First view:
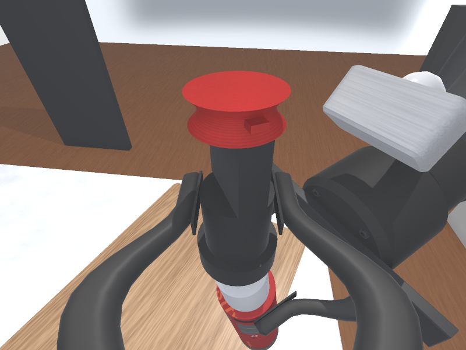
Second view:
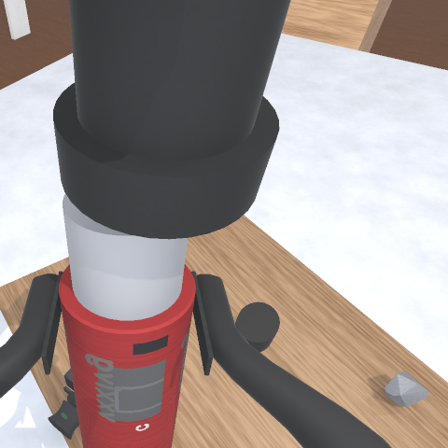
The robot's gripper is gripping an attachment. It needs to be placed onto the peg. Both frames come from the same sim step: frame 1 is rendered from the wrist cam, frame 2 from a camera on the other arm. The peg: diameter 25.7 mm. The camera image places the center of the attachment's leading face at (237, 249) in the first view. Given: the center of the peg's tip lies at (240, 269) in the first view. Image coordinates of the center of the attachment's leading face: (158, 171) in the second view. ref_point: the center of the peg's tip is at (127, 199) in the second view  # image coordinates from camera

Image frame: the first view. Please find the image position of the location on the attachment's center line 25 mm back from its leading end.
(237, 214)

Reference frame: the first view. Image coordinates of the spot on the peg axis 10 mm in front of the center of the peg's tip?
(237, 259)

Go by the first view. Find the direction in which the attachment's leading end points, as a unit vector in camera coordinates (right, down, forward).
[0.01, 0.77, 0.64]

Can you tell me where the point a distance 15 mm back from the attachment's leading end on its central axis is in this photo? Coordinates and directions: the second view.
(167, 87)

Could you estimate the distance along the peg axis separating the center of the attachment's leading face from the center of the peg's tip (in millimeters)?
7 mm

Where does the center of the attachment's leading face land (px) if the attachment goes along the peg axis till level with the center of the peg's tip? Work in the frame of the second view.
(156, 206)

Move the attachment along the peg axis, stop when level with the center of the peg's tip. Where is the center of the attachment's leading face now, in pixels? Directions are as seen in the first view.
(239, 256)

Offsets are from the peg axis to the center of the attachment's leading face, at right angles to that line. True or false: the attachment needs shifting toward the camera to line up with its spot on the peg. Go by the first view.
True

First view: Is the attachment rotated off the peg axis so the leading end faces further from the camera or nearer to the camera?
nearer

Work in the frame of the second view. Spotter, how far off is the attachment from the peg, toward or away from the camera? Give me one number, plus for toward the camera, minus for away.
+3 mm
